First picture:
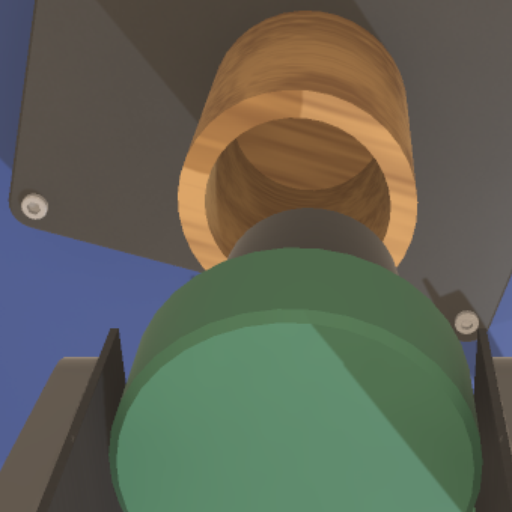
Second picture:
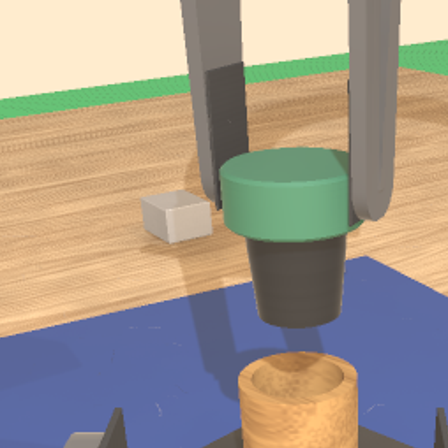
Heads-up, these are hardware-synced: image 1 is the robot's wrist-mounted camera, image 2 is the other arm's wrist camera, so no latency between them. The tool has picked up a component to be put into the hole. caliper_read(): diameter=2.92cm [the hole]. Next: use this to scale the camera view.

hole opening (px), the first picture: (297, 208)
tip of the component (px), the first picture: (311, 290)
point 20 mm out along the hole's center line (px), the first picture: (291, 265)
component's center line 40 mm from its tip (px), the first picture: (297, 459)
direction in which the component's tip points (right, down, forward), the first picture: [0.00, -0.56, 0.83]
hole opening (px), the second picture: (297, 376)
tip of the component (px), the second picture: (299, 311)
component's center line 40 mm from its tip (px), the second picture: (293, 176)
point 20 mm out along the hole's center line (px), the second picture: (294, 317)
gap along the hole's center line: 23 mm
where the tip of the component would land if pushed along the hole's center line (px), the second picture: (302, 381)
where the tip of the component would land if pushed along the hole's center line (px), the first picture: (316, 221)
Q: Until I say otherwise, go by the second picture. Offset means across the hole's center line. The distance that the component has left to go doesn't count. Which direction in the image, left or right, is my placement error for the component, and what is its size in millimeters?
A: Right, 2 mm
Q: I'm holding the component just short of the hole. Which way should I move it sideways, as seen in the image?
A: Left.
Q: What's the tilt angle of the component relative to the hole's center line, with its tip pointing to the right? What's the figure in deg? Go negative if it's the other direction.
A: 0
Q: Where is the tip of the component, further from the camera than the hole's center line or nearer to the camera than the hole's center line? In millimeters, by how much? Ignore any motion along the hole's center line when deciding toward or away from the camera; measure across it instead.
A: nearer, 3 mm
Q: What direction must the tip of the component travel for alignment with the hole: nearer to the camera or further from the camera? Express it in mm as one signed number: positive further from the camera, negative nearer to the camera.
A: 3
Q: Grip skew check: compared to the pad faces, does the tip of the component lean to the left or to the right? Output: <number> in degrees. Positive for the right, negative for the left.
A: 0
